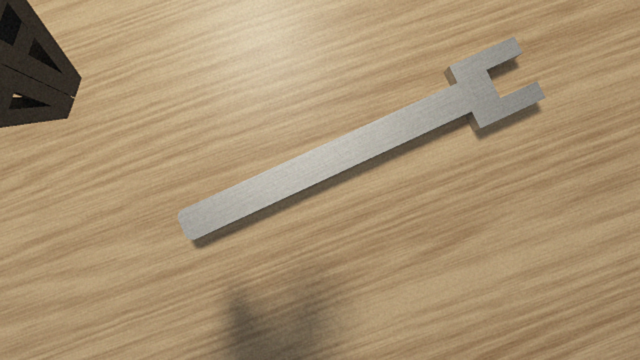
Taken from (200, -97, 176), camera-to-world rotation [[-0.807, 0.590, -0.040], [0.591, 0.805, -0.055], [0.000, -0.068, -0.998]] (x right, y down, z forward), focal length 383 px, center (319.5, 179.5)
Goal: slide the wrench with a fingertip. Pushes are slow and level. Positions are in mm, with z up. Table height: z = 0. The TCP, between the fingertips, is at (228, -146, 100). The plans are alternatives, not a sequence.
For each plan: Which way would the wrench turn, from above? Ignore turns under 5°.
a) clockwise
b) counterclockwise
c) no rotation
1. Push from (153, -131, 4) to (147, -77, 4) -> a
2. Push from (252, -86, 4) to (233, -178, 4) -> a
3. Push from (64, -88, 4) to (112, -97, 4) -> c
